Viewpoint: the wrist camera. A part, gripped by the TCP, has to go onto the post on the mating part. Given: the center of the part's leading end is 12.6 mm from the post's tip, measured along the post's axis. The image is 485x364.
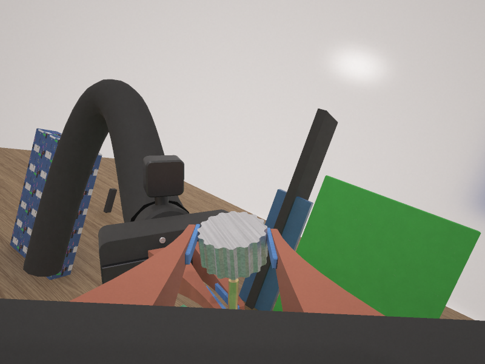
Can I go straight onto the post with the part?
No. Swing the part's back end 4 degrees right and 8 degrees away from the camera, pivoting on its leading end. Then slide it straight on.
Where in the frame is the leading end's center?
(234, 256)
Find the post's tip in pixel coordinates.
(233, 278)
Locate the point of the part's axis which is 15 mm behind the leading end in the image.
(232, 231)
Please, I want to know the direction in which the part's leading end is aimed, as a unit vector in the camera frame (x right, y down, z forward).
[0.04, 0.91, 0.40]
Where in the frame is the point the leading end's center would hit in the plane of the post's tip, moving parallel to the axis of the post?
(233, 278)
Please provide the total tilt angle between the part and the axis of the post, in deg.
9 degrees
